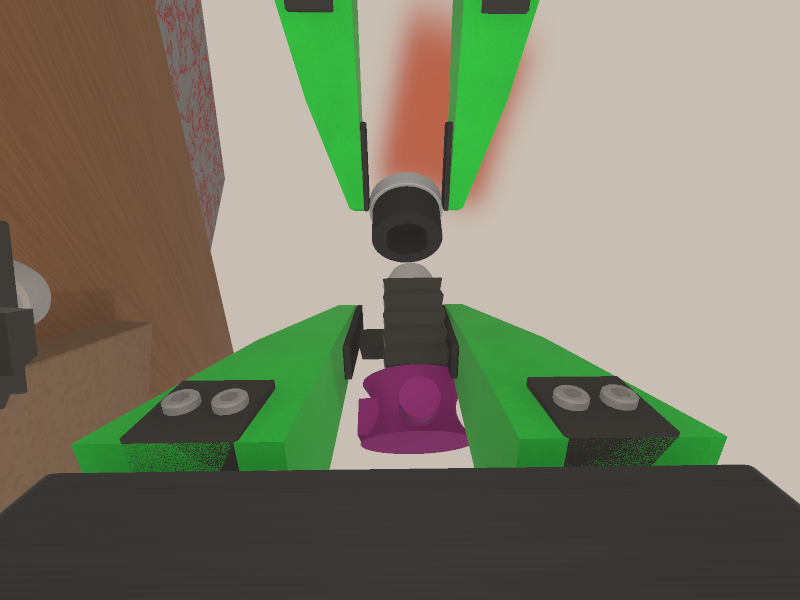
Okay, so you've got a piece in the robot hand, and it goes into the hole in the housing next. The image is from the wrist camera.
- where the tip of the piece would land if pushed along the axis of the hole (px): (408, 233)
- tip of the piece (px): (409, 274)
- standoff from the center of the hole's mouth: 23.6 mm
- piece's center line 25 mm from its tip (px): (412, 326)
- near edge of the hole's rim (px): (406, 224)
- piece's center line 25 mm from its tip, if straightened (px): (412, 326)
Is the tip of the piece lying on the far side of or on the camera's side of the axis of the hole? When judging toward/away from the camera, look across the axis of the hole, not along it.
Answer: camera's side
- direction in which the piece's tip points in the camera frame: [-0.03, -0.86, 0.52]
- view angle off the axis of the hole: 47°
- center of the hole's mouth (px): (407, 240)
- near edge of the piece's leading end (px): (409, 262)
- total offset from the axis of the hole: 5.0 mm
